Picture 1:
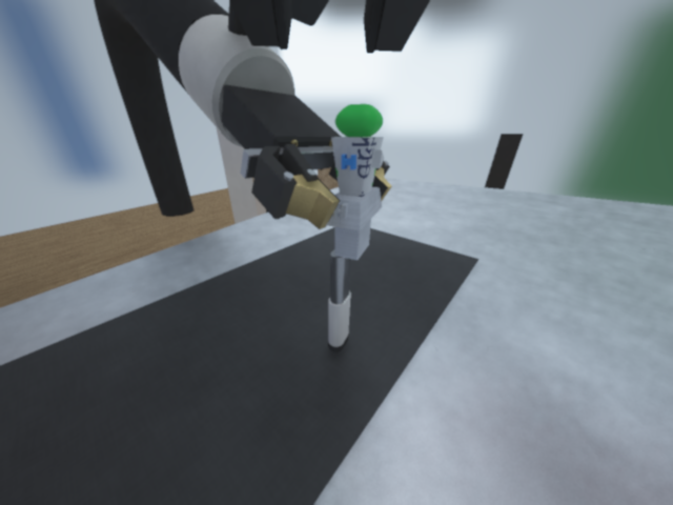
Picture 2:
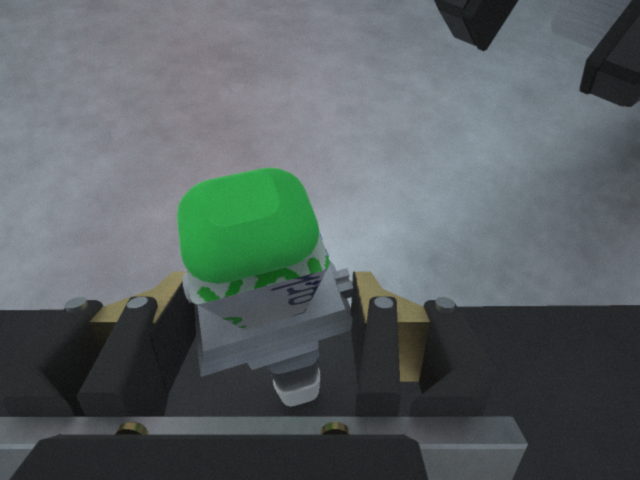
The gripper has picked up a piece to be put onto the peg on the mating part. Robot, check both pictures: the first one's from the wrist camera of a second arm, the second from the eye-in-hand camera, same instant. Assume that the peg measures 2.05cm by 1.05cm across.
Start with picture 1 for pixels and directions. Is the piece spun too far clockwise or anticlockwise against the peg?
anticlockwise
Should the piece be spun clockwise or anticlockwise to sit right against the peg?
clockwise
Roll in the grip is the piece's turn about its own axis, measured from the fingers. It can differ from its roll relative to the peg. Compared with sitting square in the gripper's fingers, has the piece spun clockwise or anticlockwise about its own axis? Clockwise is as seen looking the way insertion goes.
anticlockwise
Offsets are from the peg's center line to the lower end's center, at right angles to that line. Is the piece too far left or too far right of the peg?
right
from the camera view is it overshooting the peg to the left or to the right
to the right
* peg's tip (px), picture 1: (341, 251)
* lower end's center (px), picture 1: (352, 249)
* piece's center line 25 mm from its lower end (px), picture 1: (354, 214)
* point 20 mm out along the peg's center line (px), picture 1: (342, 223)
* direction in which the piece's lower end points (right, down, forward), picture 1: [0.00, 0.88, 0.47]
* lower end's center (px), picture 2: (280, 338)
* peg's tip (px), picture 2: (292, 355)
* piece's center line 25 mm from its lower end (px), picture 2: (274, 316)
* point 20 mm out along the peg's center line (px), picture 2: (289, 340)
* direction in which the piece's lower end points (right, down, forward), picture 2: [-0.02, 0.54, 0.84]
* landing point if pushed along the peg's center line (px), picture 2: (280, 339)
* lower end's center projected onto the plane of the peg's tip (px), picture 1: (352, 251)
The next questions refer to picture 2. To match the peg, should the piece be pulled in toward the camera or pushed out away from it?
Pulled in
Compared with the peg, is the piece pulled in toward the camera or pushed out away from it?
Pushed out
